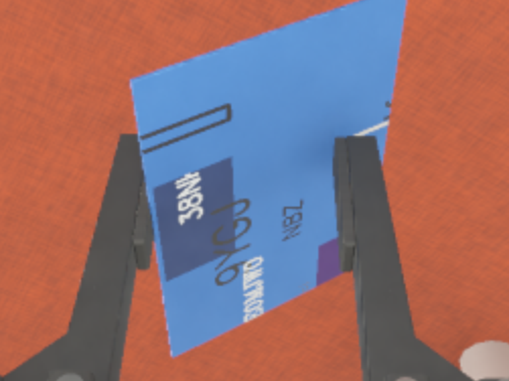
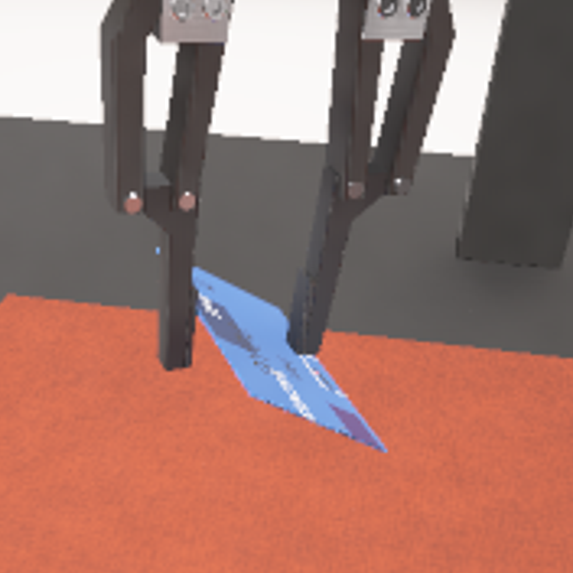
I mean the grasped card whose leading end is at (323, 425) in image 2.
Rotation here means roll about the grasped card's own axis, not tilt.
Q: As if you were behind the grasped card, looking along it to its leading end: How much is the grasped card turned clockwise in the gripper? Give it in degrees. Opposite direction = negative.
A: -30
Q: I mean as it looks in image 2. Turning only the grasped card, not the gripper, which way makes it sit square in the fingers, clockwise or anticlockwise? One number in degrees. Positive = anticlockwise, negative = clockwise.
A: 30
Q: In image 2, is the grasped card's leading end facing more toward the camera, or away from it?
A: Toward
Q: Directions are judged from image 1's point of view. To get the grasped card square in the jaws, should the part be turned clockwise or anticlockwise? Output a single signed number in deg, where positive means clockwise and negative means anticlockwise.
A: 30
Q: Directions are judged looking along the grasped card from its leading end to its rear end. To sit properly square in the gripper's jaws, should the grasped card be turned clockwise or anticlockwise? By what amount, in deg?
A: 30° anticlockwise
